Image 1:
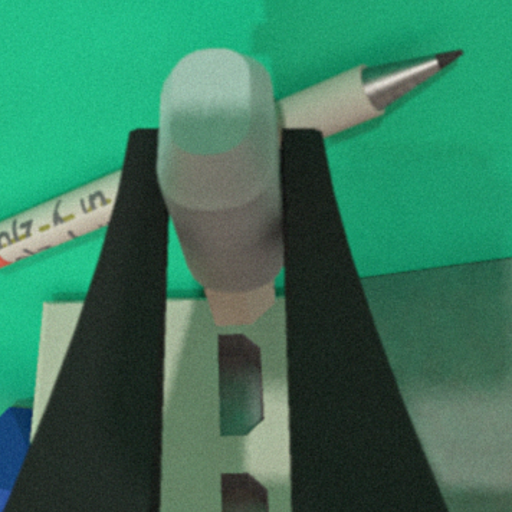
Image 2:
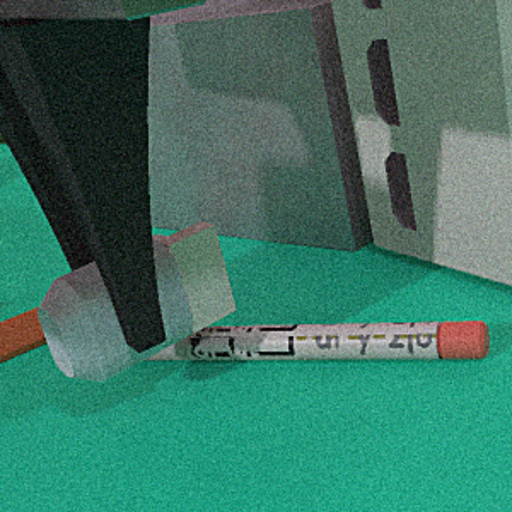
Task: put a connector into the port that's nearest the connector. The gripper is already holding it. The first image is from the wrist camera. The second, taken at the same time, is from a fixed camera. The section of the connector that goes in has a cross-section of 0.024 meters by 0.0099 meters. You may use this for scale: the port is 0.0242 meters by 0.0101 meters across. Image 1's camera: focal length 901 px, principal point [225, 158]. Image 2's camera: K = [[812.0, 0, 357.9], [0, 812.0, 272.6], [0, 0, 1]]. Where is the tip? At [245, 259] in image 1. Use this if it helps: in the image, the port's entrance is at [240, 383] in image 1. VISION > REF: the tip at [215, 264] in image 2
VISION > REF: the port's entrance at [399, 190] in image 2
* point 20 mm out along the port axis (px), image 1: [241, 349]
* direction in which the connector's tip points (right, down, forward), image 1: [0.12, 0.56, 0.82]

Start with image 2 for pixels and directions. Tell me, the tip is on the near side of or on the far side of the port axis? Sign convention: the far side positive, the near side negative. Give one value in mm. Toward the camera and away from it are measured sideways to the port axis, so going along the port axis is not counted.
-0.5
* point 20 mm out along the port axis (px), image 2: [347, 213]
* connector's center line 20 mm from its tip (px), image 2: [149, 297]

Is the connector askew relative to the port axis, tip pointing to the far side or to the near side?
far side

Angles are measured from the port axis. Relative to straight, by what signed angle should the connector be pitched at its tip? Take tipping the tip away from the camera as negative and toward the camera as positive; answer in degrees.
+6°
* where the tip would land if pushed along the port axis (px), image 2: [399, 186]
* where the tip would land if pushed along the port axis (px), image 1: [240, 388]
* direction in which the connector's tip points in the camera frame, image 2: [0.69, -0.40, 0.60]
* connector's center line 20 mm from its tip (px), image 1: [231, 198]

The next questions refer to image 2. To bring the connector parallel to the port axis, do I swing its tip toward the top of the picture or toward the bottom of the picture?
down

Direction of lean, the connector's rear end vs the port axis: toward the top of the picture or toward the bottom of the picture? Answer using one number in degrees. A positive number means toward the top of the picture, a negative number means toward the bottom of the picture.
-3
